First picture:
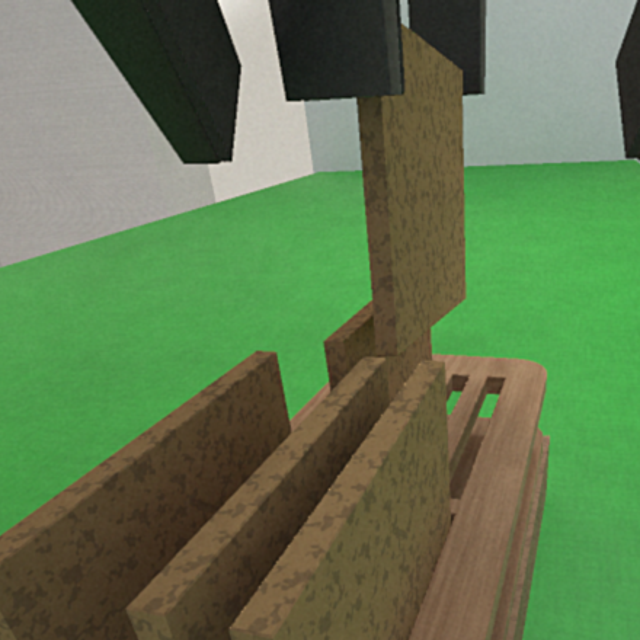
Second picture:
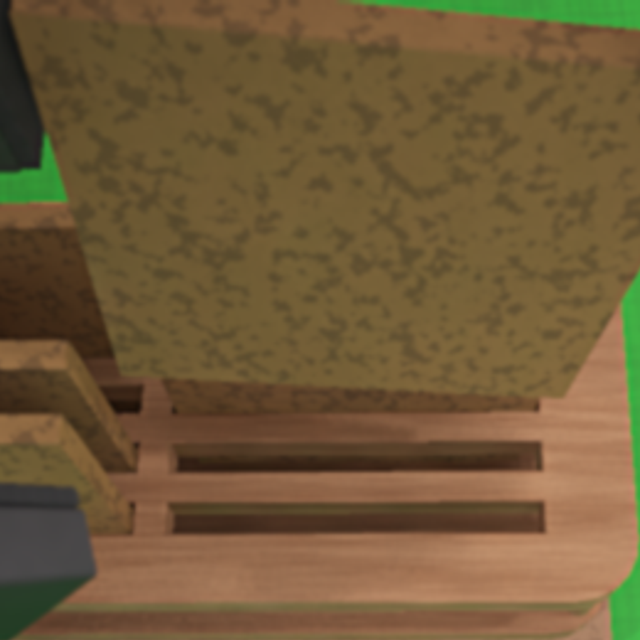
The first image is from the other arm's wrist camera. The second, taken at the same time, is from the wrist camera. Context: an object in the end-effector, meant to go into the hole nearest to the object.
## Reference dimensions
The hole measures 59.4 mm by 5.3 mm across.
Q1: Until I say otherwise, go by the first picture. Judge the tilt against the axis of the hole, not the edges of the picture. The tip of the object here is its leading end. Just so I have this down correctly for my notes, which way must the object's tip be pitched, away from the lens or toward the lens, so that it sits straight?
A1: Away

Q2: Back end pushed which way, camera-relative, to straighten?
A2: Toward the camera.

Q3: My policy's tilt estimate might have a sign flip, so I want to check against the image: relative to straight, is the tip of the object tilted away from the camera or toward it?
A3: The tip is tilted toward the camera.
